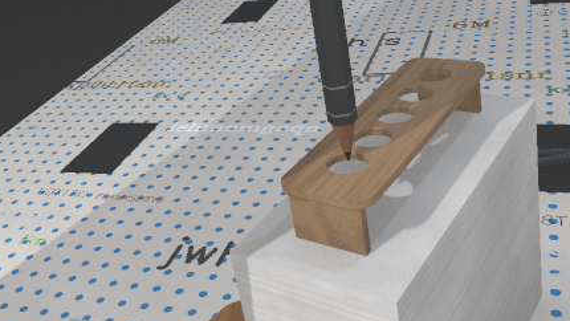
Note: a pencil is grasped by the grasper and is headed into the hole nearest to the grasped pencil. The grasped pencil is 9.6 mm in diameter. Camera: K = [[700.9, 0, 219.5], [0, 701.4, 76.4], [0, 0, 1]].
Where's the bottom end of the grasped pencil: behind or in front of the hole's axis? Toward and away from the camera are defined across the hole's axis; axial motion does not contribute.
Behind
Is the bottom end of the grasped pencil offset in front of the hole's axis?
No
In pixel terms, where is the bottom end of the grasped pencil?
[348, 160]
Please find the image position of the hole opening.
[347, 162]
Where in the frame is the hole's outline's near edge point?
[349, 173]
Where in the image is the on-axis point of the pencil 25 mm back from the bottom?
[338, 91]
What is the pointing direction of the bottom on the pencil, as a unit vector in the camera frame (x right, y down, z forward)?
[0.19, 0.91, 0.36]
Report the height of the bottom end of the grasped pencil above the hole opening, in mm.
0.2 mm
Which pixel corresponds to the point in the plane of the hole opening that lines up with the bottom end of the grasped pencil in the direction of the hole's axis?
[348, 160]
